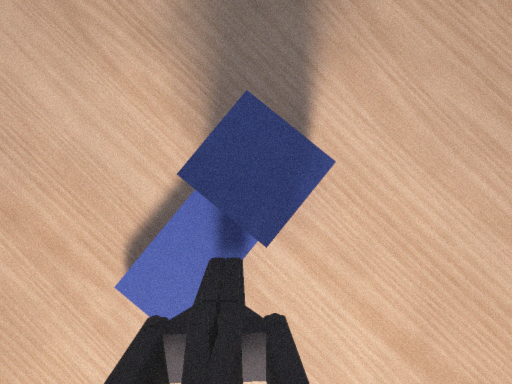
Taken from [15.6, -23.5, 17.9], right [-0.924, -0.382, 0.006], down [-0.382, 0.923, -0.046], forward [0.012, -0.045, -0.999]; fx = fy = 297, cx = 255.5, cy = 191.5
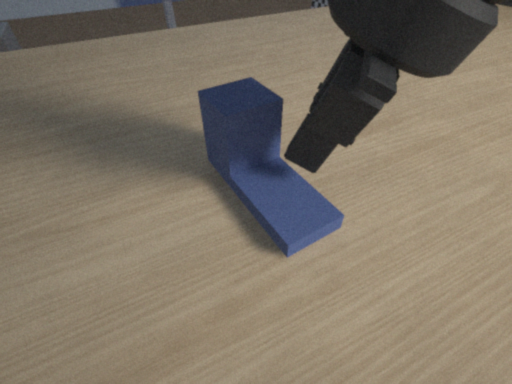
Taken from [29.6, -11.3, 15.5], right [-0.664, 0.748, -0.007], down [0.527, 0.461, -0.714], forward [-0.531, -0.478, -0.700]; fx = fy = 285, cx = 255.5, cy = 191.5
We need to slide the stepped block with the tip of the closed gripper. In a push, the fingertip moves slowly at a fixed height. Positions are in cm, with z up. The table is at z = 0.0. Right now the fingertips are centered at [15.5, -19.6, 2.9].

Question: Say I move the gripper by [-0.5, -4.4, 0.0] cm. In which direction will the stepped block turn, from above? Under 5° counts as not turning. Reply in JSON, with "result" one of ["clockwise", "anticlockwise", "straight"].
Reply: {"result": "anticlockwise"}
